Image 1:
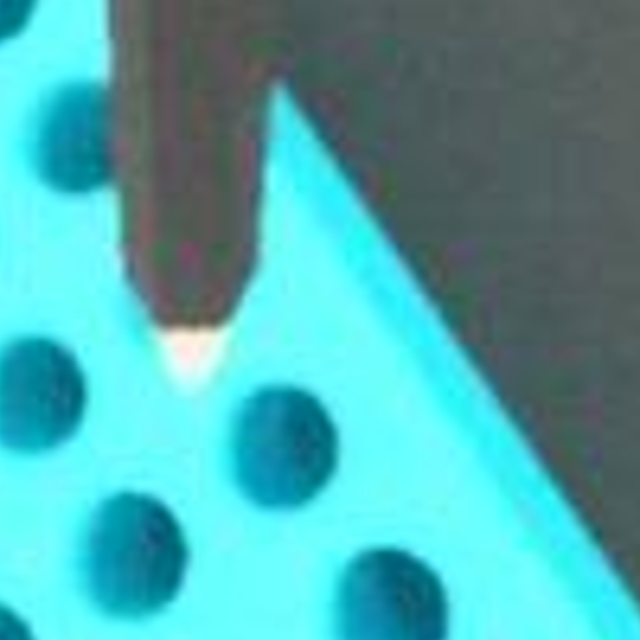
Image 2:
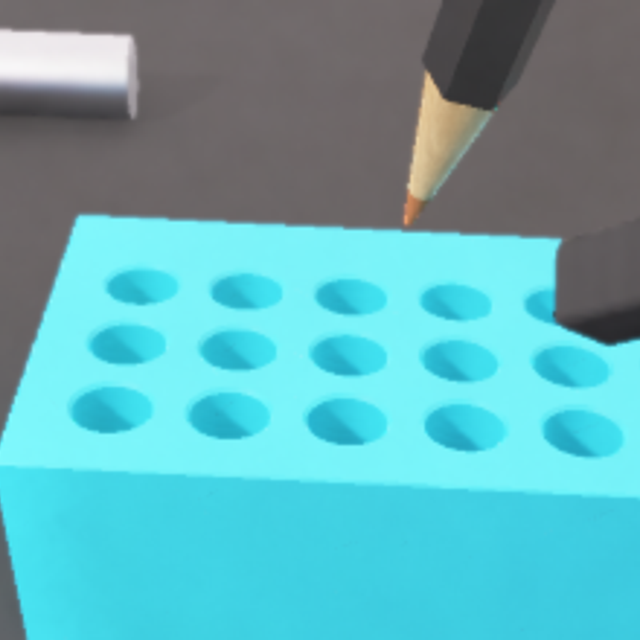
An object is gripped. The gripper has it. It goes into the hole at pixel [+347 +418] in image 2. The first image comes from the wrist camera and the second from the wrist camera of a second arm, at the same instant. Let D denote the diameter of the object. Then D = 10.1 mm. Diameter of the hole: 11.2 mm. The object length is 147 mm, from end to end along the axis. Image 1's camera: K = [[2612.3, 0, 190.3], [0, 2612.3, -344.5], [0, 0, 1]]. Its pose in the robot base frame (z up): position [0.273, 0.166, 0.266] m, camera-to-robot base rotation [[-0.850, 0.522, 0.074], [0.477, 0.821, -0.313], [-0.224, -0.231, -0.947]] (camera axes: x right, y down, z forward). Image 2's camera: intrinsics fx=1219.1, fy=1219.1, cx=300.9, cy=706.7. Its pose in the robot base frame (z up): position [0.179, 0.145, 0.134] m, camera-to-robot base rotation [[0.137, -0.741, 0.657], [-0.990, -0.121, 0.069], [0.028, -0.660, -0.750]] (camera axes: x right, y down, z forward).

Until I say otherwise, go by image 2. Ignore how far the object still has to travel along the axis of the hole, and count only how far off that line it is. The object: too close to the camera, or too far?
Too close
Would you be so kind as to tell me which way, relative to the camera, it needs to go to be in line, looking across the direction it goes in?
Away from the camera
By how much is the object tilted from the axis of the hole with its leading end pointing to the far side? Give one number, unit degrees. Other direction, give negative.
+22.4
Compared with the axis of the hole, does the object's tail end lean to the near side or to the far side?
near side
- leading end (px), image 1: [190, 384]
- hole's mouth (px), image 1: [277, 446]
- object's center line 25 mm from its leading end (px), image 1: [190, 256]
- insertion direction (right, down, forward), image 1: [0.22, 0.23, 0.95]
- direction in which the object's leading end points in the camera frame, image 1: [0.00, 0.58, 0.82]
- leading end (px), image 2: [408, 222]
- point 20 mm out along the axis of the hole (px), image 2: [356, 284]
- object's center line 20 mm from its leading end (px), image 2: [462, 90]
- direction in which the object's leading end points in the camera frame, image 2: [-0.19, 0.30, 0.93]
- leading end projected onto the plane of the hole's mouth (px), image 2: [387, 432]
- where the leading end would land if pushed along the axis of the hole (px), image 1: [267, 373]
